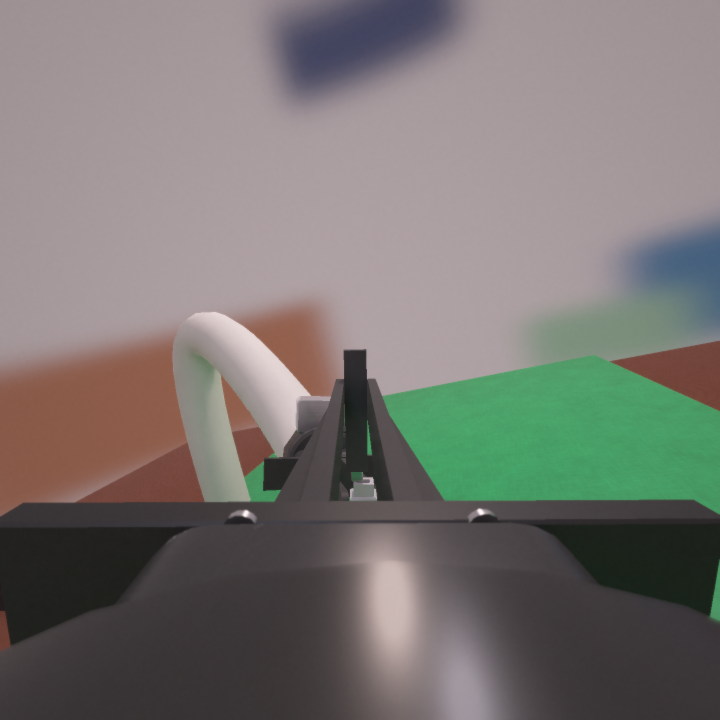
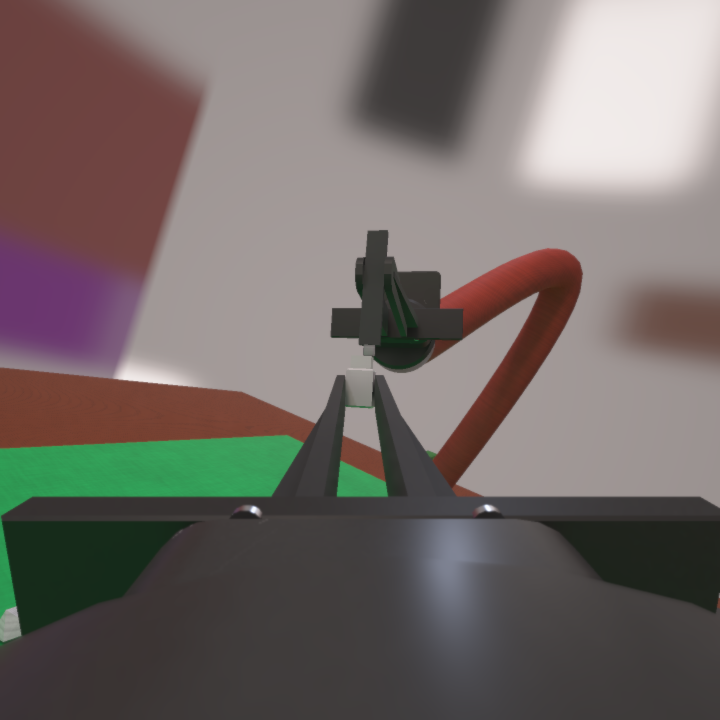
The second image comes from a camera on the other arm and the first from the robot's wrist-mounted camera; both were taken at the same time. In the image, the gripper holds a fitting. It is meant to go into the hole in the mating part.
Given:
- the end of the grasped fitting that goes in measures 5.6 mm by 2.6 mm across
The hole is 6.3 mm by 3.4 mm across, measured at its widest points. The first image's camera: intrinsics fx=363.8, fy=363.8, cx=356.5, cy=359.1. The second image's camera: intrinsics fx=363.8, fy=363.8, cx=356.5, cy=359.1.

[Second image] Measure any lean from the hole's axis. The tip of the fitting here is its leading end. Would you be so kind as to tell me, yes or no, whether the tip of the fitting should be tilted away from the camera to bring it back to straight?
Yes
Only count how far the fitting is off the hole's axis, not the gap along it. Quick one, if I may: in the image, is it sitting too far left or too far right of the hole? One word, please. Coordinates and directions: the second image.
right
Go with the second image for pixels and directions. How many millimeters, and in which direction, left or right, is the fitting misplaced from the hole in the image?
3 mm, right
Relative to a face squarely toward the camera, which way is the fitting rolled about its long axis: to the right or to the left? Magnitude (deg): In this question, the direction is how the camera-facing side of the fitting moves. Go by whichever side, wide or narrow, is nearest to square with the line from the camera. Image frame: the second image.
Can't tell exactly from this view: somewhere between 16° left and 24° right. I'd look again from closer, or from another side.
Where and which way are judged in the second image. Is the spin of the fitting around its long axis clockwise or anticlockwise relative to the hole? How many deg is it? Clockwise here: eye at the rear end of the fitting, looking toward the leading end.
Unclear from this view: somewhere between 15° clockwise and 24° anticlockwise. I'd look again from closer, or from another side.
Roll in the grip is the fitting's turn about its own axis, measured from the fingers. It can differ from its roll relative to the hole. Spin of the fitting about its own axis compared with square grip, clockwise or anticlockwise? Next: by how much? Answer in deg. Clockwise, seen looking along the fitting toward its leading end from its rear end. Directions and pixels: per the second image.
Can't tell exactly from this view: somewhere between 11° clockwise and 28° anticlockwise. I'd look again from closer, or from another side.
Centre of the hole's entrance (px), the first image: (363, 480)
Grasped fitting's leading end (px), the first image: (357, 480)
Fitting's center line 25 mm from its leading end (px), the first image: (356, 430)
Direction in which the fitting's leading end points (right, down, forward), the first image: [0.02, 0.98, 0.19]
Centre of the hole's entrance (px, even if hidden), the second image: (362, 356)
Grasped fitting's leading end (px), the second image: (368, 355)
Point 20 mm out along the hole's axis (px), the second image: (364, 315)
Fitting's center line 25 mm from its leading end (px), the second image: (372, 304)
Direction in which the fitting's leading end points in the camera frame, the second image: [-0.08, 0.99, -0.15]
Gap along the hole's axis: 1 mm
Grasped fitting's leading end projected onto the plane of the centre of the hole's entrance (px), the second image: (368, 356)
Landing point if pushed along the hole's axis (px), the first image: (357, 481)
